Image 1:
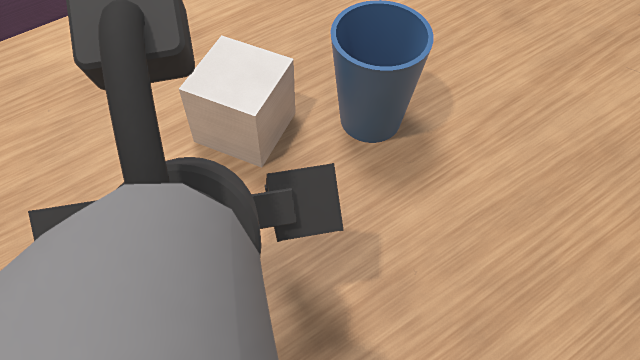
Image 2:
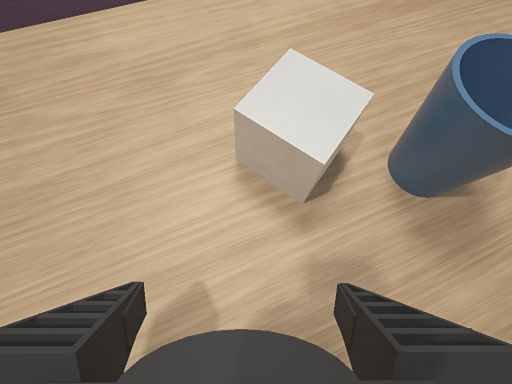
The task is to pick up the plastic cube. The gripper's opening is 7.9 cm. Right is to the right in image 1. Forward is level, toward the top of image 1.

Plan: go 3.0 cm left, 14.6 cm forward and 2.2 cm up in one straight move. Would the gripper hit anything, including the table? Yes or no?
No
